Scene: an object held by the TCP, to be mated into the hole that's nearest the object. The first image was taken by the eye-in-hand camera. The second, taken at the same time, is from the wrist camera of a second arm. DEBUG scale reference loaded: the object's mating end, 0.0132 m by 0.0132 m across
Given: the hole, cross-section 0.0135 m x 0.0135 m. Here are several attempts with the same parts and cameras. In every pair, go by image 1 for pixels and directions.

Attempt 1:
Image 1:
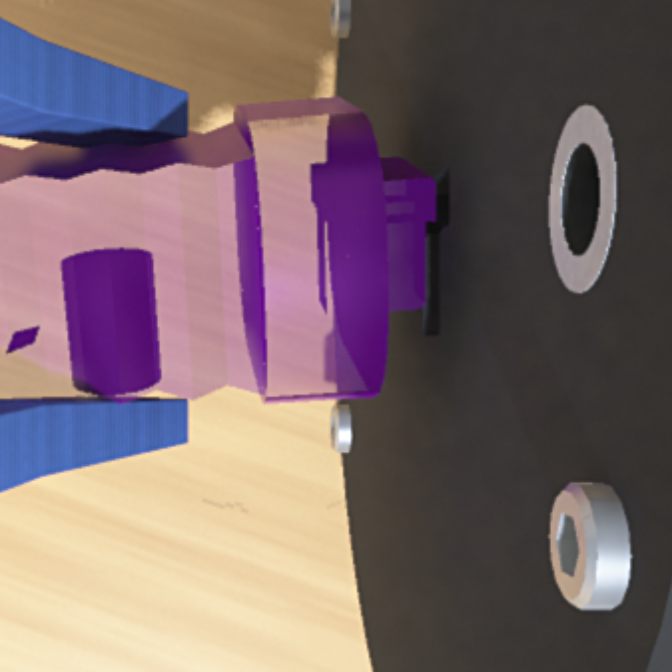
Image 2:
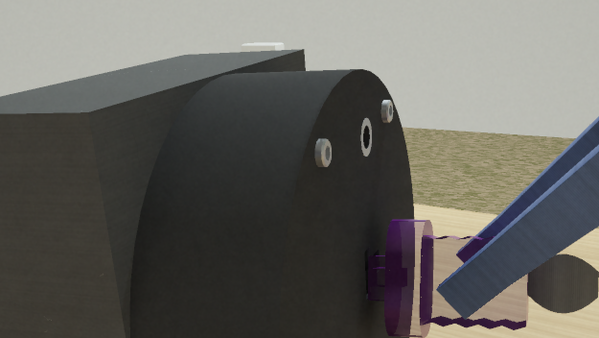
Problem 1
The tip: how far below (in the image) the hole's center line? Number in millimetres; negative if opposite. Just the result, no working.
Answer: -2.1
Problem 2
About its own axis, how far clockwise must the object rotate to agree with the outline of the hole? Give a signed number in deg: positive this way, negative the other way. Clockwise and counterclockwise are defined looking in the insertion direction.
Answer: -18.1
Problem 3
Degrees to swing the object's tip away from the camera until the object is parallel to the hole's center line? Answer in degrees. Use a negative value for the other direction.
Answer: -0.6

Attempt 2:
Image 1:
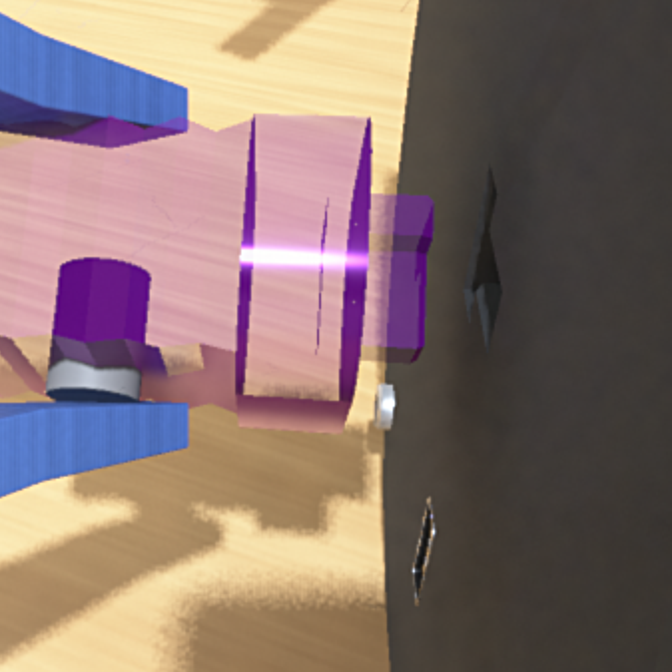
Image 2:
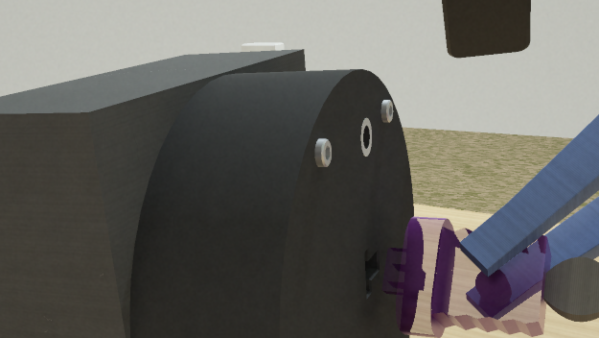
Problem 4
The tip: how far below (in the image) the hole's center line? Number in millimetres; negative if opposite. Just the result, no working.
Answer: 1.7
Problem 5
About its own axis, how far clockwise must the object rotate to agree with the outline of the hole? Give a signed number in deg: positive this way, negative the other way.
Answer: -34.6
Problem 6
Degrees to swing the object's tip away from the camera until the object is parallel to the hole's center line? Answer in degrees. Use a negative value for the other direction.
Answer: 1.4

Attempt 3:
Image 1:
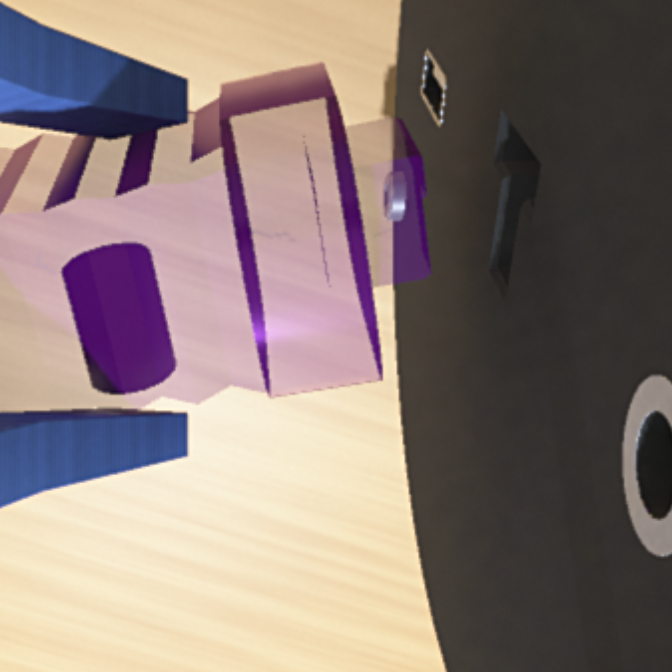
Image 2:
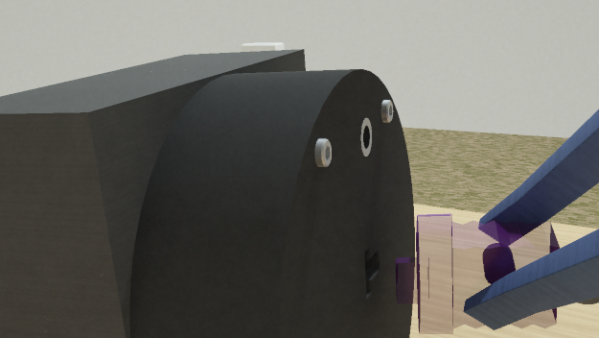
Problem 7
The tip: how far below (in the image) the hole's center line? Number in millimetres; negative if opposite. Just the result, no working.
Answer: -1.0
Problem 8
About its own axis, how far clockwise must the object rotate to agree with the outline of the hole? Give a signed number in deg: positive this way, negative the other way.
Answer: 3.3
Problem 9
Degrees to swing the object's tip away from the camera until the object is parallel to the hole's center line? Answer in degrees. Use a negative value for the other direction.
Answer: 4.4

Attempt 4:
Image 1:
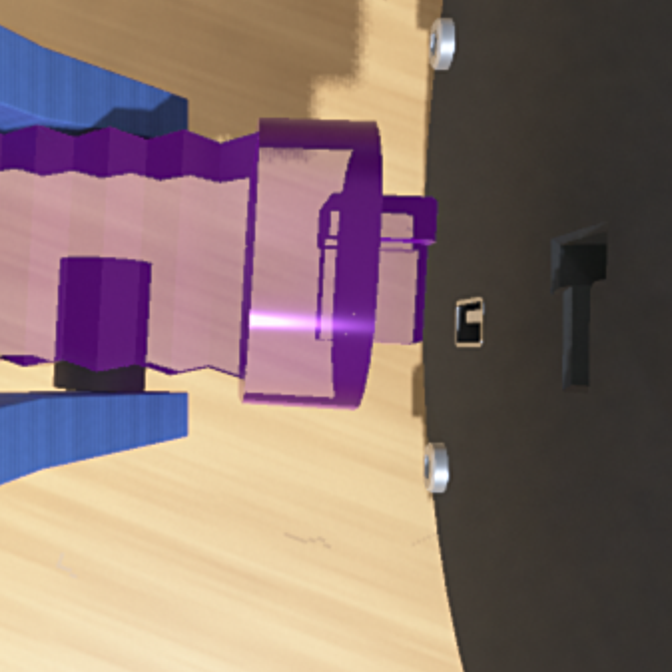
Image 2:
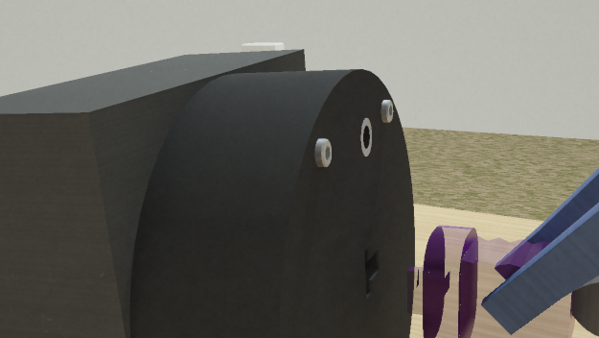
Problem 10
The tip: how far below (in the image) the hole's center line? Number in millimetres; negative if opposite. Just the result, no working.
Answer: -3.2
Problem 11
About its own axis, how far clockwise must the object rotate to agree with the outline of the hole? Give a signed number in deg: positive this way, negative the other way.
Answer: 0.0
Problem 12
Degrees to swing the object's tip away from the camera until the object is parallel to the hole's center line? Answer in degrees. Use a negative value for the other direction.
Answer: 1.3

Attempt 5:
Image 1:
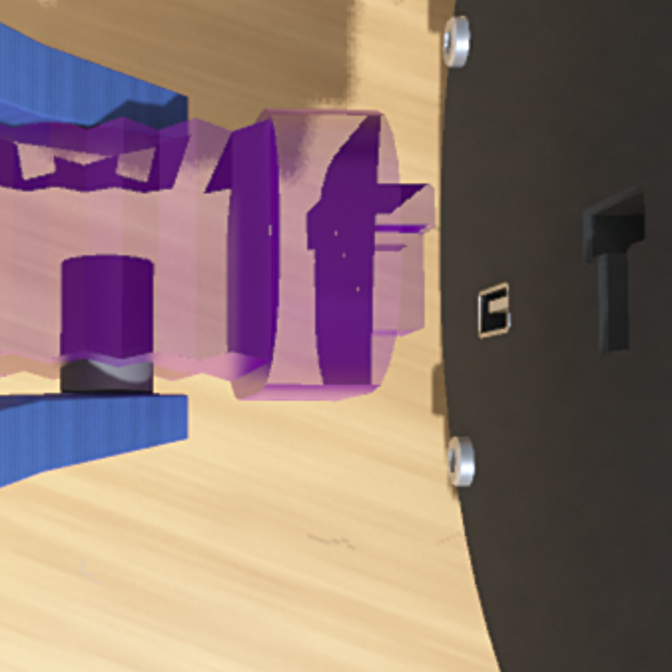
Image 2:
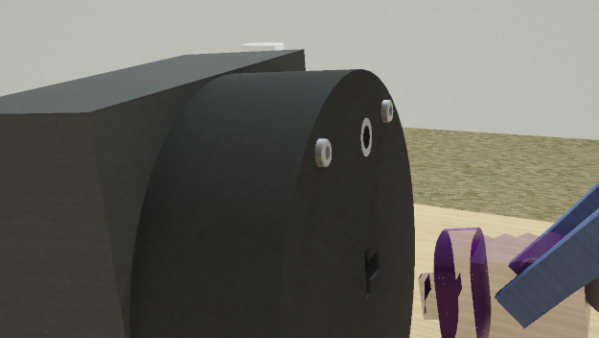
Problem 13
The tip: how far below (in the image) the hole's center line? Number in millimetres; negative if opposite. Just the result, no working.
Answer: -1.1
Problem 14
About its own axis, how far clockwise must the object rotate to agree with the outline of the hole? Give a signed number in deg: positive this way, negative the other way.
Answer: 3.0
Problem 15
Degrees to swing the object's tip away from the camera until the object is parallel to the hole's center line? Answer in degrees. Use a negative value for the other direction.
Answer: -5.0

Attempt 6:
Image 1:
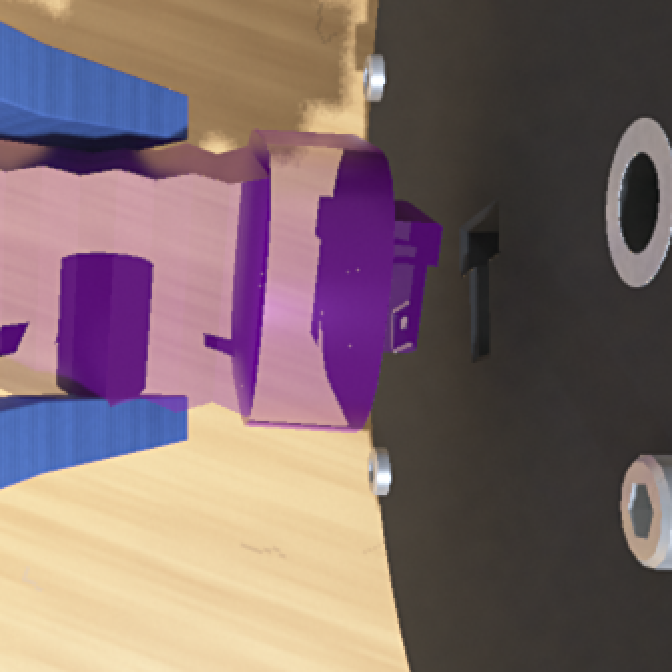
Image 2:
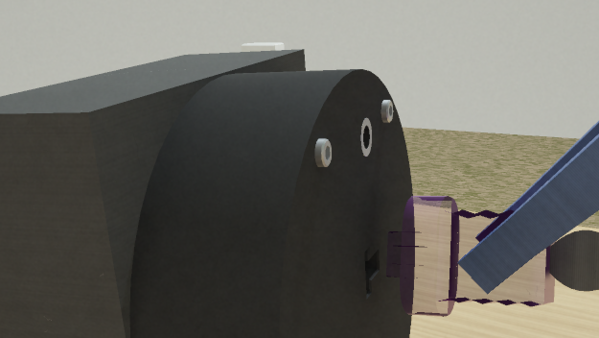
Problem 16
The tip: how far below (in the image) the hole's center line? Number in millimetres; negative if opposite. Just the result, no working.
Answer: -0.7
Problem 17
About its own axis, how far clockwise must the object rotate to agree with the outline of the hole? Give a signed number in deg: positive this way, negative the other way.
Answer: -20.9
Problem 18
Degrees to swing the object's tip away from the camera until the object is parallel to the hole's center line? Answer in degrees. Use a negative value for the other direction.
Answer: -1.8
